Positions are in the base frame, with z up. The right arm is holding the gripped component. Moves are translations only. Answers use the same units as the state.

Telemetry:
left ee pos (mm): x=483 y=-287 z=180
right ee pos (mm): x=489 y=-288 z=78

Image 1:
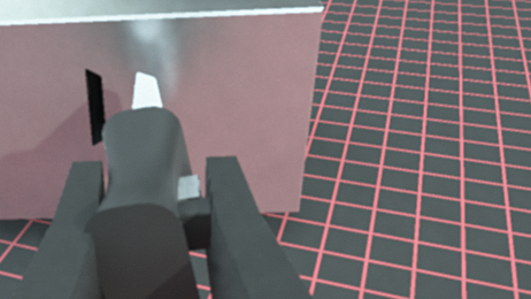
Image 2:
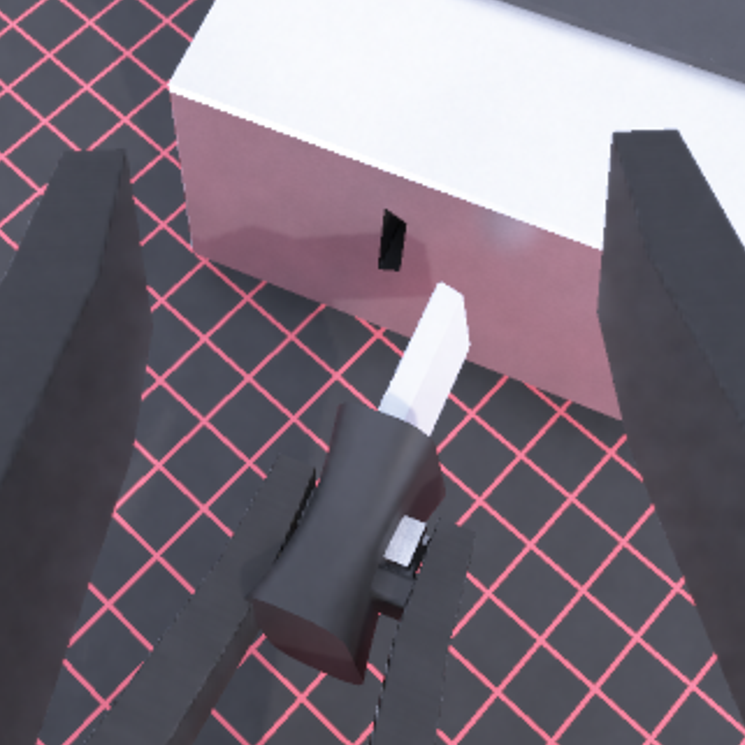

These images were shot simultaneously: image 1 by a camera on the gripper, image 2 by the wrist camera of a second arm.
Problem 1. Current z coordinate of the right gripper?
78 mm
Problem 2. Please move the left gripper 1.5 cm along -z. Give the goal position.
x=483 y=-287 z=165
